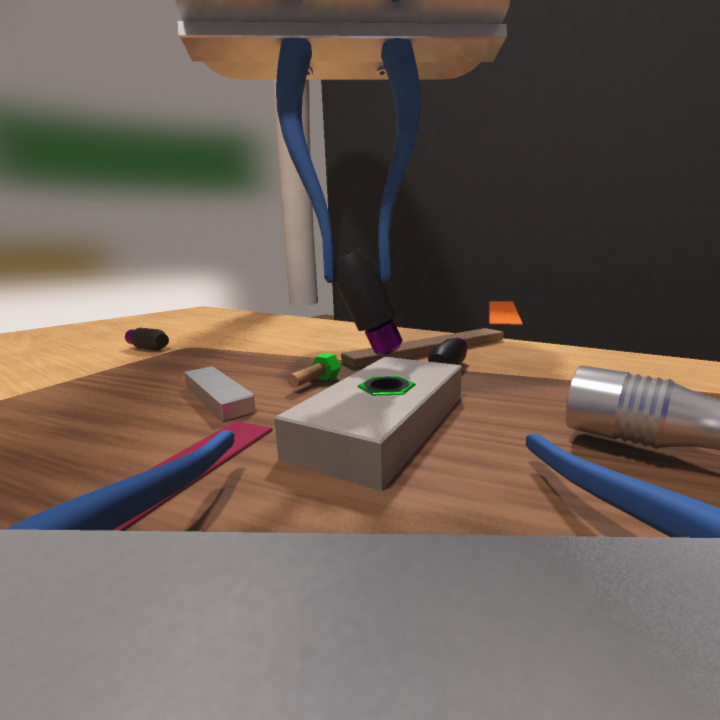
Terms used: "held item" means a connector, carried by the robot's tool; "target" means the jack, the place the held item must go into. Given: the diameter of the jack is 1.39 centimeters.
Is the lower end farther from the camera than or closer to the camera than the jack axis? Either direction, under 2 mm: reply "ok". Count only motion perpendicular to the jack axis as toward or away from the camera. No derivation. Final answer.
Farther
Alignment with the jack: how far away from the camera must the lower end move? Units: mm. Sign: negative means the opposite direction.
-7.2
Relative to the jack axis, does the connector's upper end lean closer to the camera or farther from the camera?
Closer
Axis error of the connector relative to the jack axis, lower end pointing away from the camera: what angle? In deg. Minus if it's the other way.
3
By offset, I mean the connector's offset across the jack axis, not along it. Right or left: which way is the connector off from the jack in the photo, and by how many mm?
Right, 1.8 mm
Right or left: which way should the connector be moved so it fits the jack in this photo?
left
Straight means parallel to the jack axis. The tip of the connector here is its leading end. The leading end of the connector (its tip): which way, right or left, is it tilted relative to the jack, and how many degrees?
Right, 23°
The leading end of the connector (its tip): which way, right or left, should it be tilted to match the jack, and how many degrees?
Left, 23°
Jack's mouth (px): x=386, y=383
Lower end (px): x=390, y=350
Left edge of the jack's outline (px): x=370, y=384
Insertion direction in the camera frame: [0.04, 0.96, 0.27]
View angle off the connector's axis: 74°
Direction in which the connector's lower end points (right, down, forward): [0.42, 0.86, 0.27]
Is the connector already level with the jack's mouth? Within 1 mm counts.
No
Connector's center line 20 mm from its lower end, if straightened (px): x=389, y=303
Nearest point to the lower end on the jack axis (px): x=386, y=354
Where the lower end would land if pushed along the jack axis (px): x=390, y=378
